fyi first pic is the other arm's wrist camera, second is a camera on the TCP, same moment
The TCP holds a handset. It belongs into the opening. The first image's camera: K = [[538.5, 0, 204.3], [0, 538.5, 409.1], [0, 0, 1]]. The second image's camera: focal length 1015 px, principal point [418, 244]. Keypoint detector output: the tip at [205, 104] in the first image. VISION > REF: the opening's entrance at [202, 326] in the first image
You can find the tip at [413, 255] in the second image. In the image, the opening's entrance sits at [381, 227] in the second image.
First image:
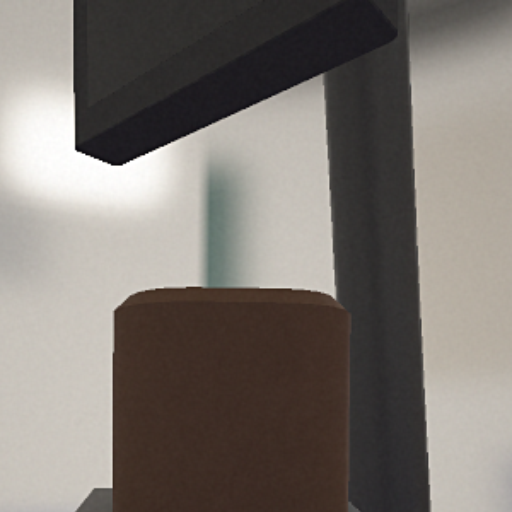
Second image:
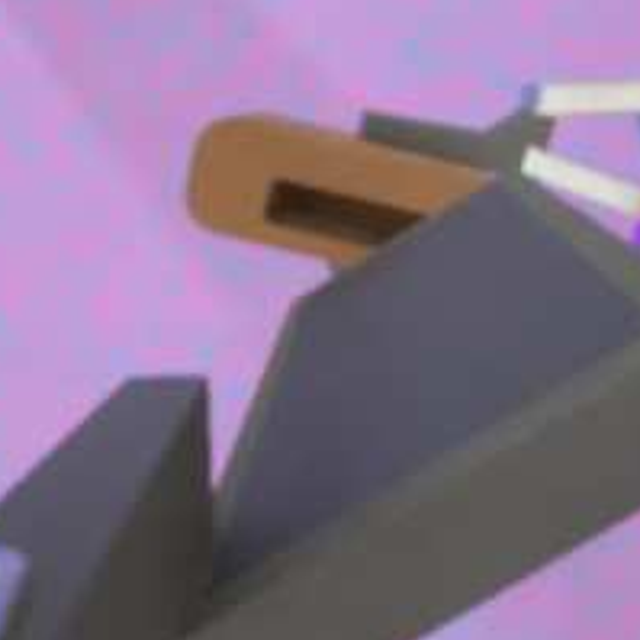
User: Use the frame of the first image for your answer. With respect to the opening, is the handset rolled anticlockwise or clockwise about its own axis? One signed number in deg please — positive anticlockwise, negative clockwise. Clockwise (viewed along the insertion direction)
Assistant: +46

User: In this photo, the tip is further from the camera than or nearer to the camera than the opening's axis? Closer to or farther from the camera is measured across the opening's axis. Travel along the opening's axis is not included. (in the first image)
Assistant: nearer

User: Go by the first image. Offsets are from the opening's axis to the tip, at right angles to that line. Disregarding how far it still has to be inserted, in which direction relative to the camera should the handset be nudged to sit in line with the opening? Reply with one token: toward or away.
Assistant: away

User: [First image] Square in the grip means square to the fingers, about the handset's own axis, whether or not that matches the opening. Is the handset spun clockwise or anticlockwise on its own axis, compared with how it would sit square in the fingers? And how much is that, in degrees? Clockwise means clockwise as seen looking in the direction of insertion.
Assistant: anticlockwise, 31°

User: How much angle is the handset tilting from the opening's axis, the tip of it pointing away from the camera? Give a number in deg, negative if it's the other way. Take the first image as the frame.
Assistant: +1
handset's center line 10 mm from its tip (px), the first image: [205, 30]
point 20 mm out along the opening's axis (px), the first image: [203, 193]
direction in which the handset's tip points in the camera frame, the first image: [0.00, 1.00, 0.02]
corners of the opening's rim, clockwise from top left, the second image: [271, 176], [501, 232], [489, 277], [260, 222]
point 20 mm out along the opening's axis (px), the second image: [380, 240]
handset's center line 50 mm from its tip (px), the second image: [424, 315]
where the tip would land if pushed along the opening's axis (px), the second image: [410, 233]
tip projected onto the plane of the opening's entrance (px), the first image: [204, 319]
